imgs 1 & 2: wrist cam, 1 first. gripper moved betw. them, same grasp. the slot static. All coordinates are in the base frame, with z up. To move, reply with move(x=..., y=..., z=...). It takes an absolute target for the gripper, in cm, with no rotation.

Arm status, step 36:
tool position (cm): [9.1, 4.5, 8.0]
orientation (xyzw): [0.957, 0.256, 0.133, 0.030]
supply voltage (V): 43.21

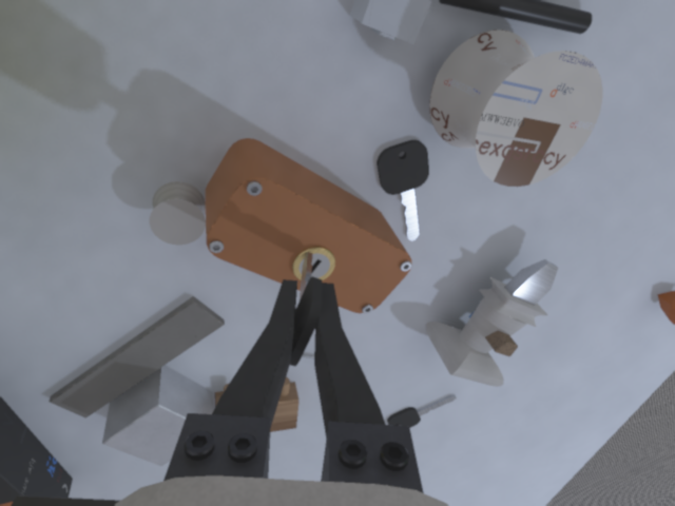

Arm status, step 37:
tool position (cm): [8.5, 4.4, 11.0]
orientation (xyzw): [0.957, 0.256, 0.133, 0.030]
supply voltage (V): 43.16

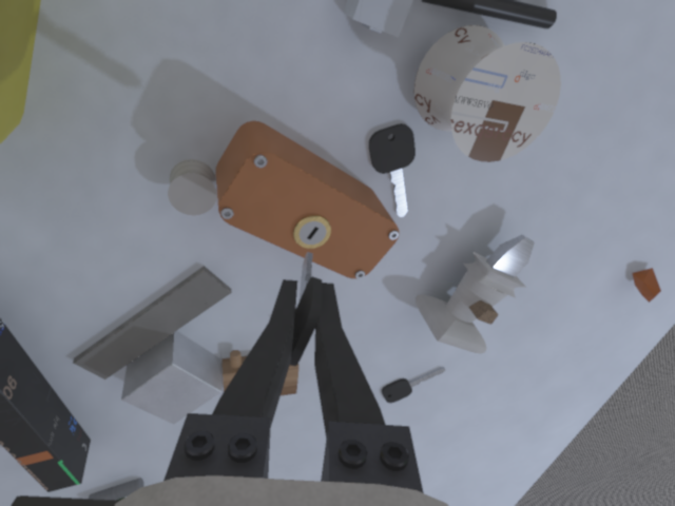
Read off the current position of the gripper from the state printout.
[8.5, 4.4, 11.0]
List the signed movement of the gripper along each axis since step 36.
[-0.6, -0.1, 3.0]
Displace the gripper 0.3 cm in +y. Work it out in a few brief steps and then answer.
Now at [8.5, 4.4, 11.0]
Move by [0.0, 0.3, 0.0]
x: 8.5 + 0.0 = 8.5
y: 4.4 + 0.3 = 4.7
z: 11.0 + 0.0 = 11.0
So: move(x=8.5, y=4.7, z=11.0)
